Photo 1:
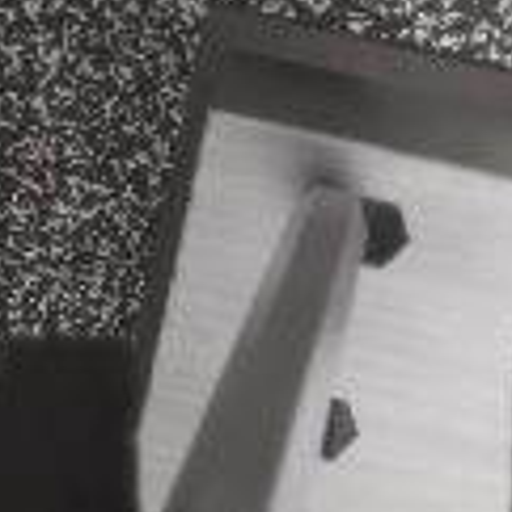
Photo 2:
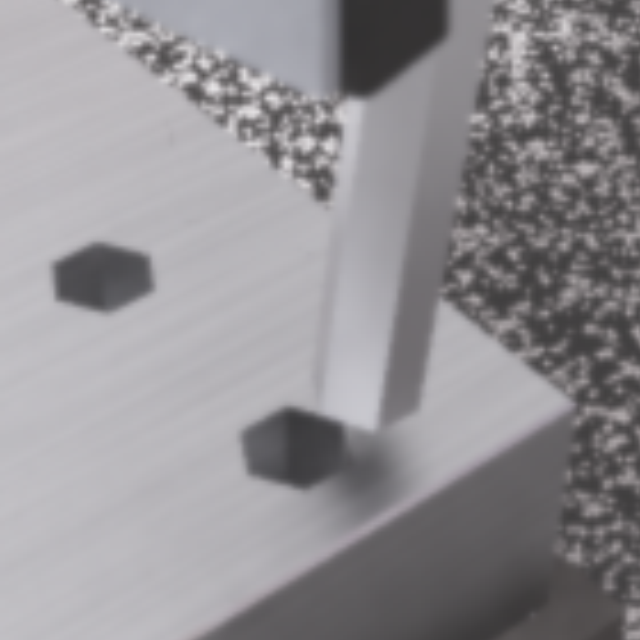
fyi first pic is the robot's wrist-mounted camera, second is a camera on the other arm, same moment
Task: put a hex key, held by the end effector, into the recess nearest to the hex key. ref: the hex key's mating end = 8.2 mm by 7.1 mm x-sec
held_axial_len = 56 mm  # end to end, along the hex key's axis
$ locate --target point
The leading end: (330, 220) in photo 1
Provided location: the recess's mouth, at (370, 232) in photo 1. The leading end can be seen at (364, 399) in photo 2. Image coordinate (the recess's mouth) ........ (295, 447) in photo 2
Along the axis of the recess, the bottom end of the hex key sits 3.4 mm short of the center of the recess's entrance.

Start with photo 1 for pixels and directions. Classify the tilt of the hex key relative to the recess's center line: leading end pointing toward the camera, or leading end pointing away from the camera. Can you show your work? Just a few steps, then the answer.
Leading end at (330, 220)
30 mm back along its center line: (273, 393)
If it were straight, that would be at (321, 408)
The difference has a component of 12.2 px toward the camera
At about 12.56 px/mm, that's 12.2 / 12.56 = 1.0 mm
Its tail end leans asin(1.0 / 30) = 2° that way, so its leading end points away from the camera
=> away
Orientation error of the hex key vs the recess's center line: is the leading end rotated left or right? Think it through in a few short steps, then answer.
Leading end at (330, 220)
30 mm back along its center line: (273, 393)
If it were straight, that would be at (321, 408)
The difference has a component of 47.5 px left
At about 13.92 px/mm, that's 47.5 / 13.92 = 3.4 mm
Its tail end leans asin(3.4 / 30) = 7° that way, so its leading end points right
=> right
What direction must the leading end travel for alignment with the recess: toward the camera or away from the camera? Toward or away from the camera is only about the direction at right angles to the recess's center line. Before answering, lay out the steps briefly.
Photo 1: leading end at (330, 220), recess at (370, 232)
Photo 2: leading end at (364, 399), recess at (295, 447)
Let g be the gap along the axis, d the offset away from photo 1's camera, and s the offset to the right in photo 1
s ≈ -4.1 mm
In photo 1 it looks -1.3 mm out along the axis: 0.44 g + 0.9 d + 0.04 s = -1.3
In photo 2 it looks 3.4 mm out along the axis: 0.7 g + 0.44 d - 0.56 s = 3.4
Solving: g = 3.4 mm, d = -2.9 mm
=> away
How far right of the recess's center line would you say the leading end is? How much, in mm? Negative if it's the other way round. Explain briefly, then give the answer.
Leading end at (330, 220), recess at (370, 232)
Gap along the axis ≈ 3.4 mm
Pushed straight in, it lands at (330, 206)
Its miss has a component of 39.3 px left
Scale that way ≈ 9.49 px/mm
Offset = 39.3 / 9.49 = 4.1 mm
=> -4.1
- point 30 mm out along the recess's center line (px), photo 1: (377, 414)
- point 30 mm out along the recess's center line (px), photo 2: (295, 96)
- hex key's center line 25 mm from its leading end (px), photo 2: (412, 92)
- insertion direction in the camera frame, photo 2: [-0.06, 0.66, 0.75]
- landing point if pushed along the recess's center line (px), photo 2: (362, 433)
